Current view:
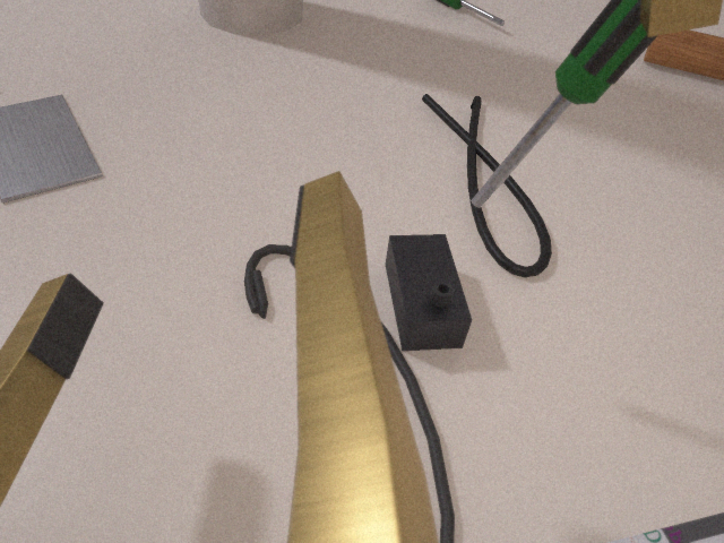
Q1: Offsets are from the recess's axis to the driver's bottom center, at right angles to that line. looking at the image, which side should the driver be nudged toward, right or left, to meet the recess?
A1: left
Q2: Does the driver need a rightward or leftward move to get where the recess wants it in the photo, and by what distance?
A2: Leftward, 3.2 mm
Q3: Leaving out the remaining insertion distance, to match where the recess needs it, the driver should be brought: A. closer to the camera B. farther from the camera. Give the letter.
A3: A
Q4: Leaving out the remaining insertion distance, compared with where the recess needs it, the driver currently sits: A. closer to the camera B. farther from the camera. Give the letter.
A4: B
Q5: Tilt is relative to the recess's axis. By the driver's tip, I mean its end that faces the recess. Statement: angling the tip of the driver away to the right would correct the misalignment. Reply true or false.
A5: true
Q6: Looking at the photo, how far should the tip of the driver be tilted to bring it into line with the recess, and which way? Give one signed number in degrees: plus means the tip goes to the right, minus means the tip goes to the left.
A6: 21°
